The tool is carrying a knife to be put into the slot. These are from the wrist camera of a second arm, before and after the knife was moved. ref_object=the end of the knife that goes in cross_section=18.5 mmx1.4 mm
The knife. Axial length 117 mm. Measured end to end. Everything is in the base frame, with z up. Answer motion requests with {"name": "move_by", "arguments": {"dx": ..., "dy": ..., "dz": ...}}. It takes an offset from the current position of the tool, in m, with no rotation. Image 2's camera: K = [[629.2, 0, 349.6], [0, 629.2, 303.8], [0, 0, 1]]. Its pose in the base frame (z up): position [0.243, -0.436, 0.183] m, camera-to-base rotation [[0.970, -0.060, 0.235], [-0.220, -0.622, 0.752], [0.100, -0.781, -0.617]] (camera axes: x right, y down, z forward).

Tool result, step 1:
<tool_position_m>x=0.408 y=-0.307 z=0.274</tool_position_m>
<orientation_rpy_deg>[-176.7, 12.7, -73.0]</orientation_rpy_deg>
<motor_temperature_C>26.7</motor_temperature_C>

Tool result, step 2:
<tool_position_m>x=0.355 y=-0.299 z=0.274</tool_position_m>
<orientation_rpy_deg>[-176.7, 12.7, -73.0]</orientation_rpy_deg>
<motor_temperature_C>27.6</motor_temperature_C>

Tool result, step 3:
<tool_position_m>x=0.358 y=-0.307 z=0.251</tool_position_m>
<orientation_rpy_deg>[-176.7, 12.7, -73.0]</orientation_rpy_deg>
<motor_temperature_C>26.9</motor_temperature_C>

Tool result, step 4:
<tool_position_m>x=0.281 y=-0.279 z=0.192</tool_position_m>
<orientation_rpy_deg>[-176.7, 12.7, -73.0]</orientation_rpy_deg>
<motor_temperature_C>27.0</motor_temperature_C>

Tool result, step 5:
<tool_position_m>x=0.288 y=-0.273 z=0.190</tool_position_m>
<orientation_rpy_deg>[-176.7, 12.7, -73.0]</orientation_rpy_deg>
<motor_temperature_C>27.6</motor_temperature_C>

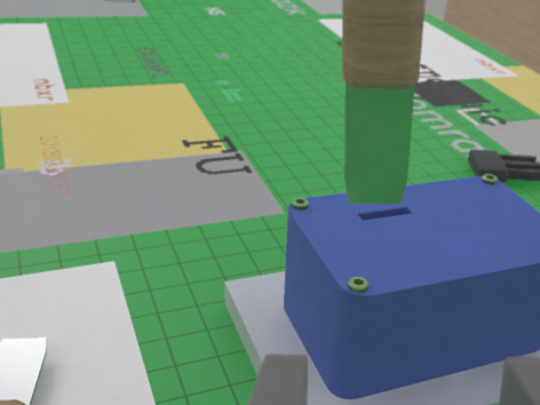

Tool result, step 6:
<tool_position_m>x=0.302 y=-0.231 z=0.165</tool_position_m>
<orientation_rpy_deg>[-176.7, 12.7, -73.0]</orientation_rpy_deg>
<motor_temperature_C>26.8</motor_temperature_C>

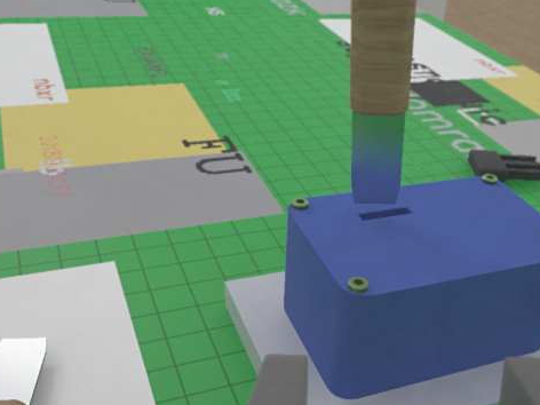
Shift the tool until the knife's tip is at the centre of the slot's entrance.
{"name": "move_by", "arguments": {"dx": 0.005, "dy": -0.001, "dz": -0.004}}

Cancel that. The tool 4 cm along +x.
{"name": "move_by", "arguments": {"dx": 0.040, "dy": 0.000, "dz": 0.000}}
